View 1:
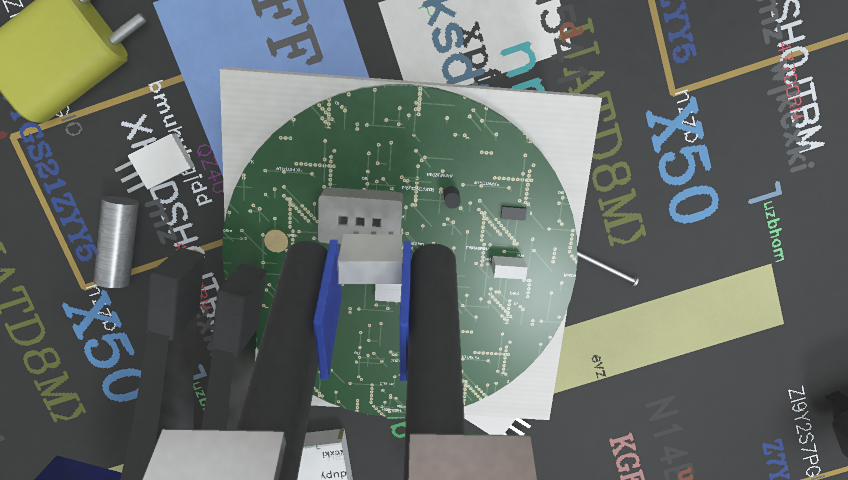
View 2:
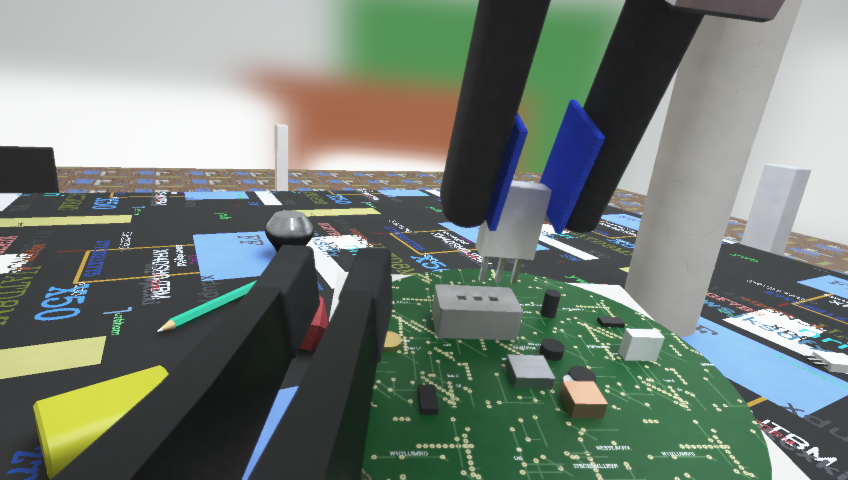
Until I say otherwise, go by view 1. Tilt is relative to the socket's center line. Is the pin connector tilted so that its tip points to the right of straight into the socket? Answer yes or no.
no
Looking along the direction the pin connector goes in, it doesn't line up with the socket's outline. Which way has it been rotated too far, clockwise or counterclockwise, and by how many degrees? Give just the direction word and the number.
counterclockwise 3
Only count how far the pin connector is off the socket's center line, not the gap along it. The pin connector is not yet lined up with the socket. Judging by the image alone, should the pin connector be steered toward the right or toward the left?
Toward the left
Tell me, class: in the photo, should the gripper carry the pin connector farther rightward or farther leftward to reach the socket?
It should carry it farther leftward.
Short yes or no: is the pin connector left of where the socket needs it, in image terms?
No
